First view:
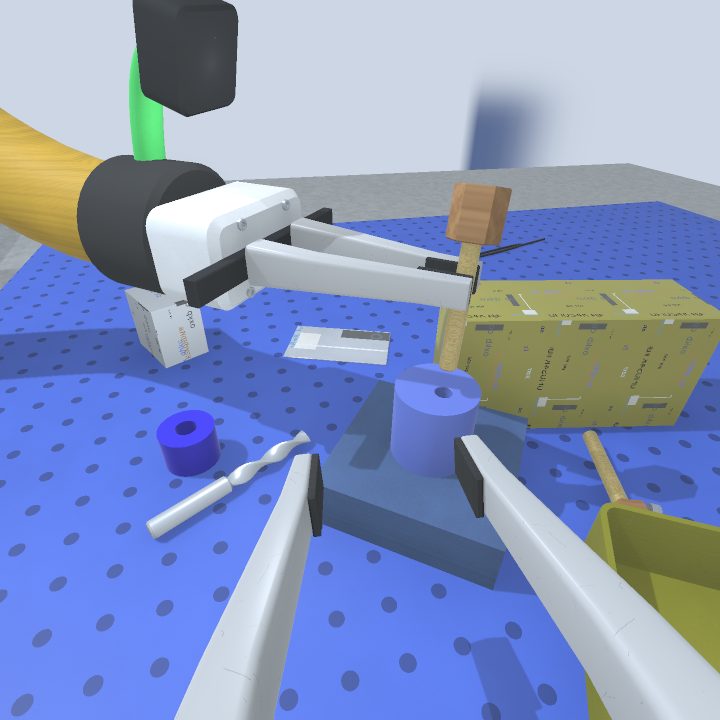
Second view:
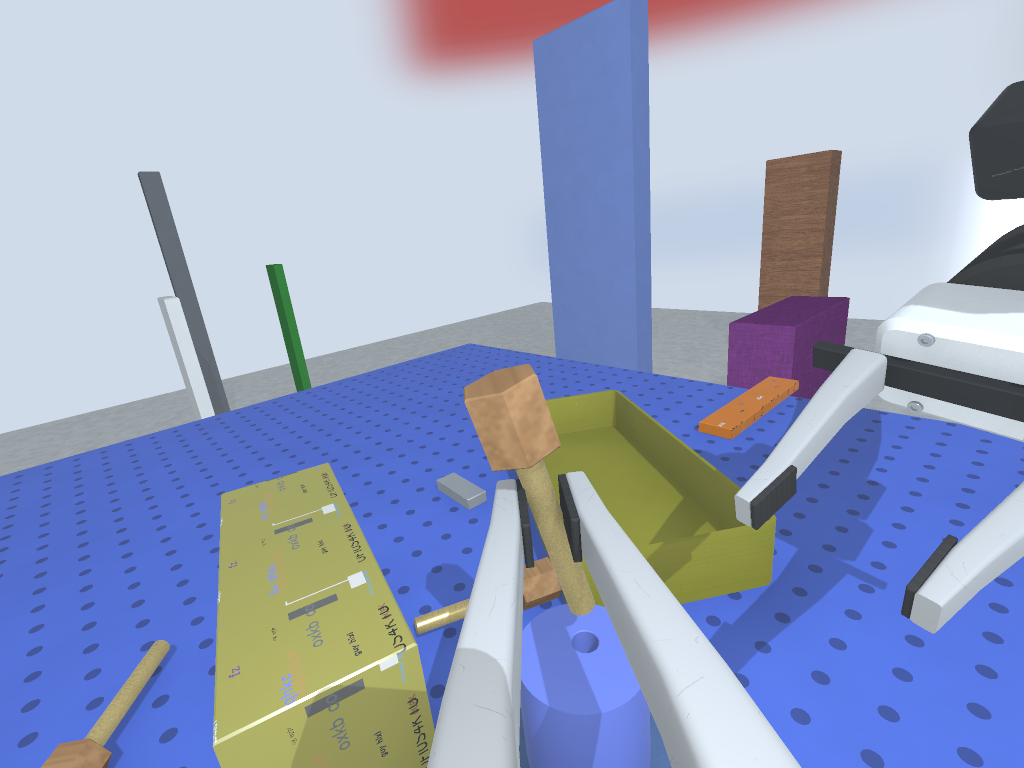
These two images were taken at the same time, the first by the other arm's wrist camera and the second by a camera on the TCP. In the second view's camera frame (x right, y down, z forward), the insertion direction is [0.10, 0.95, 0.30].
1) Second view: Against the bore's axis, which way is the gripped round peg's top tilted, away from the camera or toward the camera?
toward

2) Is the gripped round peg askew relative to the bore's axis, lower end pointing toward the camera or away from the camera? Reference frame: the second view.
away

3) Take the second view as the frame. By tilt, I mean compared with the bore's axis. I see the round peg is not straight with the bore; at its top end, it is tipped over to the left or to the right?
It is tipped to the left.

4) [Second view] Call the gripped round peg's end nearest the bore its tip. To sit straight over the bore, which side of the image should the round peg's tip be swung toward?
Left
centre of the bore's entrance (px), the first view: (443, 392)
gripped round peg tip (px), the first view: (447, 368)
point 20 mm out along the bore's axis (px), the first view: (449, 354)
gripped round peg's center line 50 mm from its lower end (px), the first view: (470, 249)
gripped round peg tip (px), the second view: (582, 607)
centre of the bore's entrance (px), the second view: (585, 641)
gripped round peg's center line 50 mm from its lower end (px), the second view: (527, 460)
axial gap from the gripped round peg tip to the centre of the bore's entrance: 12.6 mm
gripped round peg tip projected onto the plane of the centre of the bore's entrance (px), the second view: (585, 641)
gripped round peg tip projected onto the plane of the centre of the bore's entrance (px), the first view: (443, 392)

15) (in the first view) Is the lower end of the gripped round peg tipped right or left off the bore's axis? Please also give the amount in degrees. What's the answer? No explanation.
left, 2 deg

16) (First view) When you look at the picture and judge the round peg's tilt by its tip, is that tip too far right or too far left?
The tip is too far left.
